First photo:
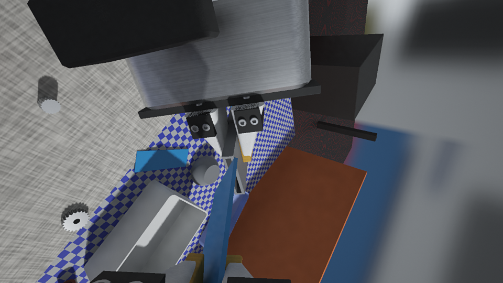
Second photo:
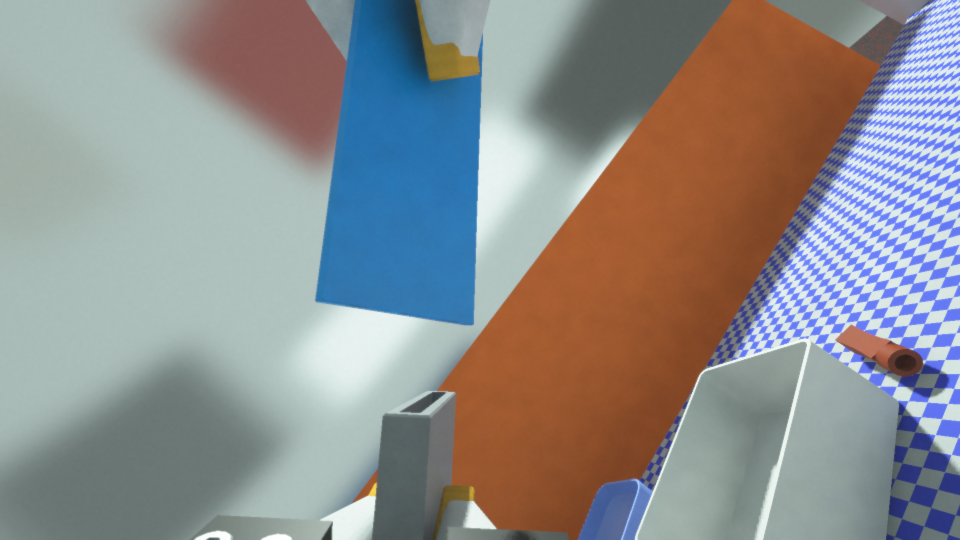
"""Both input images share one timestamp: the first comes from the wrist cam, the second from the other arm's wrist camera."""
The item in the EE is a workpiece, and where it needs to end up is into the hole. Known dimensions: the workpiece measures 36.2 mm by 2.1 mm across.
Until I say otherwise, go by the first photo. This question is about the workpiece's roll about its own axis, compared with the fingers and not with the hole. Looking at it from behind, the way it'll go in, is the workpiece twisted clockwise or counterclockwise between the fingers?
clockwise
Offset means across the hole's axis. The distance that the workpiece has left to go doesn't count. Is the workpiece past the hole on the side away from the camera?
No
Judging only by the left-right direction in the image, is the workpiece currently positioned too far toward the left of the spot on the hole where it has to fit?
Yes
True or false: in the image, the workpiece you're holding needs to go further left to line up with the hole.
False
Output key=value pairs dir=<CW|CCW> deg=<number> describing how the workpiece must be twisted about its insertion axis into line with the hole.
dir=CCW deg=34
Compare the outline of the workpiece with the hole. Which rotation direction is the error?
Clockwise
